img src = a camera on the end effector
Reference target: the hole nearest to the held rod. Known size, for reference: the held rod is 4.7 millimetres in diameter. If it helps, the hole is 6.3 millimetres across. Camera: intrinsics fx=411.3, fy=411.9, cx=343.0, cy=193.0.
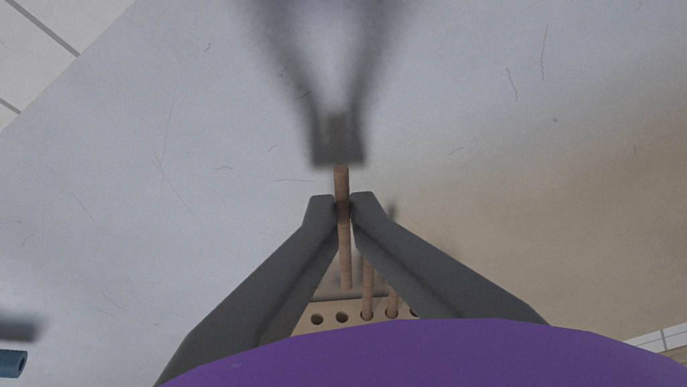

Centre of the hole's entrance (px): (342, 316)
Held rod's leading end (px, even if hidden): (346, 286)
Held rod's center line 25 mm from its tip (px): (345, 253)
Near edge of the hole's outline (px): (342, 322)
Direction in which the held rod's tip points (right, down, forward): [0.03, 0.67, 0.74]
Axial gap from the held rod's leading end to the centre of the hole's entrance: 28.7 mm
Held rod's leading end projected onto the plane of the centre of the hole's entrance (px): (347, 319)
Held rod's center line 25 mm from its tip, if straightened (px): (345, 251)
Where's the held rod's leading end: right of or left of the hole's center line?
Right
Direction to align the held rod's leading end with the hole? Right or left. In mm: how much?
2.6 mm left
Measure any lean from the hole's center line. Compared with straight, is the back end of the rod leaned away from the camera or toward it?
Toward the camera
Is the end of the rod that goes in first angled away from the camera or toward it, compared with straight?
away
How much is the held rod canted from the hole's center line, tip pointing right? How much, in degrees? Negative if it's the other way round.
1
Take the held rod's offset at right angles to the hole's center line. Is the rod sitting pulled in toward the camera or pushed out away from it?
Pulled in toward the camera, 1.7 mm.
